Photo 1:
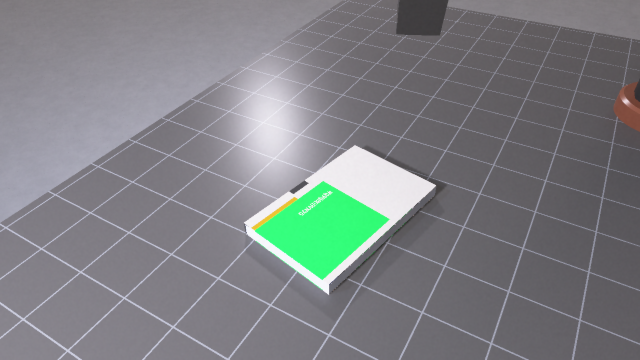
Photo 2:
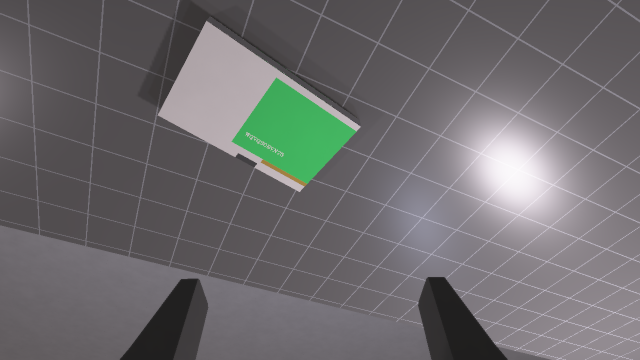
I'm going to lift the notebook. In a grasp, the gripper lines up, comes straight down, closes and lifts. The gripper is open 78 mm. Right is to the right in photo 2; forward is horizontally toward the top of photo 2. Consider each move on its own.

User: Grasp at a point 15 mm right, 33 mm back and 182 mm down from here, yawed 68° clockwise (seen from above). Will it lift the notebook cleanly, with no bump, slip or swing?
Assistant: No.

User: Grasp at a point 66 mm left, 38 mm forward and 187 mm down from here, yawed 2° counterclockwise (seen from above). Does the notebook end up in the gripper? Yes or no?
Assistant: No

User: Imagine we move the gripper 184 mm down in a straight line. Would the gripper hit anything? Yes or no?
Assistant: Yes

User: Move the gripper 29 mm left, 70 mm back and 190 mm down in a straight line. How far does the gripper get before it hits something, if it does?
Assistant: About 193 mm

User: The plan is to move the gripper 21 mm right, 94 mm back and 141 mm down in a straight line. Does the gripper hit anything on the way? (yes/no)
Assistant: no
